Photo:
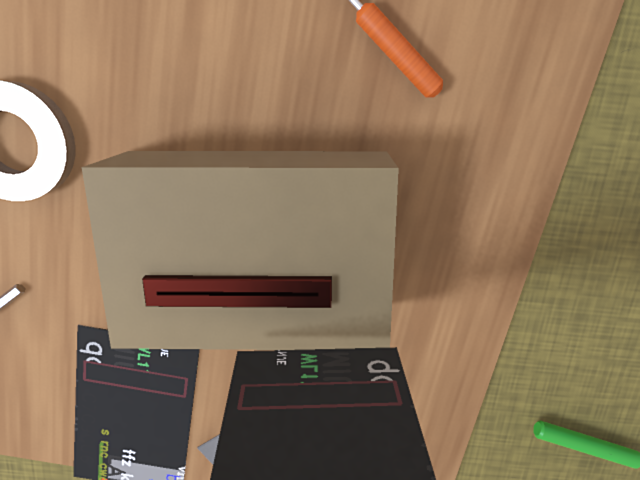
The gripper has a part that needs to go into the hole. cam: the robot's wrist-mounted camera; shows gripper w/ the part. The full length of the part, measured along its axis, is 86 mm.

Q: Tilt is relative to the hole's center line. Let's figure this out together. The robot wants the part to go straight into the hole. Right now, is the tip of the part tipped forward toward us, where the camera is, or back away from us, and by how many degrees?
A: Forward toward us, 3 degrees.

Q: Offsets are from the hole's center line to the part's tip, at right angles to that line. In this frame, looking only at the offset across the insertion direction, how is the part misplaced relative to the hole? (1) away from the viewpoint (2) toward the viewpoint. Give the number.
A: 1

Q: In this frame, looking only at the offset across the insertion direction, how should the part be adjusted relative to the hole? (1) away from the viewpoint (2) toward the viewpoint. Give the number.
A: 2

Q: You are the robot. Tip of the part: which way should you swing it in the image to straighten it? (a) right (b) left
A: a

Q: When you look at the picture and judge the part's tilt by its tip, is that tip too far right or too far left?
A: The tip is too far left.

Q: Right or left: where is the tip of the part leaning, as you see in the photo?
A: left

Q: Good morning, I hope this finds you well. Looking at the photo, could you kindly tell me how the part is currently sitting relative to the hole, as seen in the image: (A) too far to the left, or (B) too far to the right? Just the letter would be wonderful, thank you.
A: B
